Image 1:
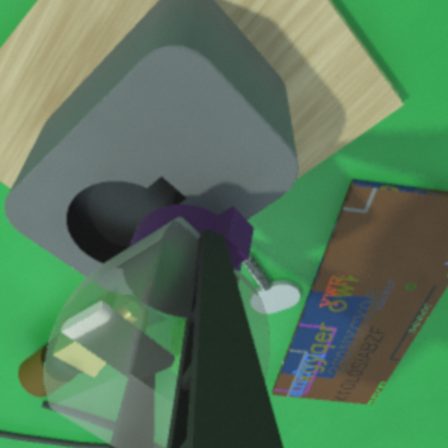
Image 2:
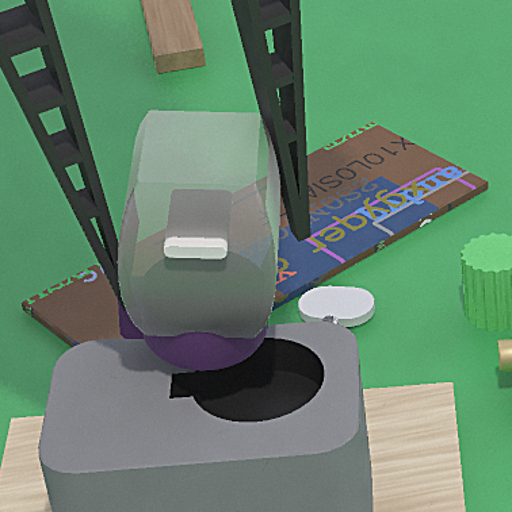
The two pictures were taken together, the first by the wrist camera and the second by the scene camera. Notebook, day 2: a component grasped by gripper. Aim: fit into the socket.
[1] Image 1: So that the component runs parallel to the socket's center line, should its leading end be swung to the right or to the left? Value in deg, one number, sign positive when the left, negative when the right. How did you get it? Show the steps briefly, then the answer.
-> Leading end at (189, 245)
50 mm back along its center line: (139, 414)
If it were straight, that would be at (174, 414)
The difference has a component of 33.6 px to the left
At about 5.11 px/mm, that's 33.6 / 5.11 = 6.6 mm
Its rear end leans asin(6.6 / 50) = 8° that way, so its leading end points to the right
=> +8
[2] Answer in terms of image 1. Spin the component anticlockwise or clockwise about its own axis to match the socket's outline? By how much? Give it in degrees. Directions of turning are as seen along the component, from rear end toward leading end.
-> 1° anticlockwise
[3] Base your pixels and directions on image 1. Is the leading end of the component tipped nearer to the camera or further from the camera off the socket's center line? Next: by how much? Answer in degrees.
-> 3° nearer
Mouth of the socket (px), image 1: (123, 228)
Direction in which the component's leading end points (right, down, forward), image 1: [0.17, -0.71, 0.69]
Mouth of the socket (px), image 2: (257, 378)
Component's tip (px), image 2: (204, 330)
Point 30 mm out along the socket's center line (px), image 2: (241, 270)
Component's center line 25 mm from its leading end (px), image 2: (202, 245)
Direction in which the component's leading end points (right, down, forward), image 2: [-0.03, 0.80, 0.60]
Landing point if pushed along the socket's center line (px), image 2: (207, 346)
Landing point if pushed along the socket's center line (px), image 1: (190, 234)
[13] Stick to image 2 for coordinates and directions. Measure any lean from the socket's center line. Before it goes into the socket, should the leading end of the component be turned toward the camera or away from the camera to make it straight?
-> toward
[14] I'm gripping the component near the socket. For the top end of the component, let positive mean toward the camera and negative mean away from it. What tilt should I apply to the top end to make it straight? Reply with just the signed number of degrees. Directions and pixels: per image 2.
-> -5
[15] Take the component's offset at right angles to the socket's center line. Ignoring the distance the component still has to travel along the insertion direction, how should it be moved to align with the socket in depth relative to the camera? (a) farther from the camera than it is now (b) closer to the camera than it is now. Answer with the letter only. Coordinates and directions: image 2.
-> b
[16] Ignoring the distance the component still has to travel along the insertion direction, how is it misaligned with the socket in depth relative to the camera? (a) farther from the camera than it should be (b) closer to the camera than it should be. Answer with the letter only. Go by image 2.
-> a
